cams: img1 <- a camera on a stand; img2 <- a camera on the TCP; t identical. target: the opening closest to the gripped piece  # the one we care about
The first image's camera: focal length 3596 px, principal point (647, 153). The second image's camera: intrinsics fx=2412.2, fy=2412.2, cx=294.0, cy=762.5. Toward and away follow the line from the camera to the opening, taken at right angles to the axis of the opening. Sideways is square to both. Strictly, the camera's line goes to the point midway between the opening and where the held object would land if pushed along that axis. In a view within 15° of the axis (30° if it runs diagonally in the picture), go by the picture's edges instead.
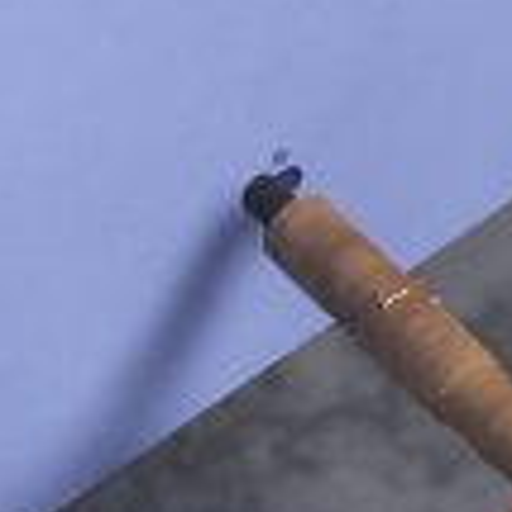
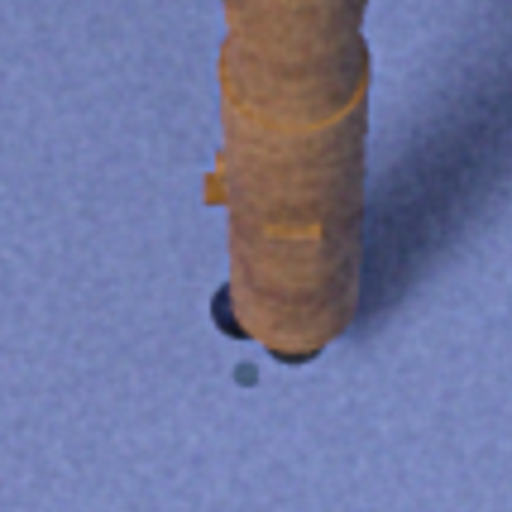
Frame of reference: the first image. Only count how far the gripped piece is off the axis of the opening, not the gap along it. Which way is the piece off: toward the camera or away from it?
Toward the camera, 3.7 mm.

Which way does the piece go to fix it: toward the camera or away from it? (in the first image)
Away from the camera, 3.7 mm.

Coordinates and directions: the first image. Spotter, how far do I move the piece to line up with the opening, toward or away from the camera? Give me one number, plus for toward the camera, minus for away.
-3.7 mm

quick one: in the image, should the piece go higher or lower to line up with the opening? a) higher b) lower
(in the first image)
a
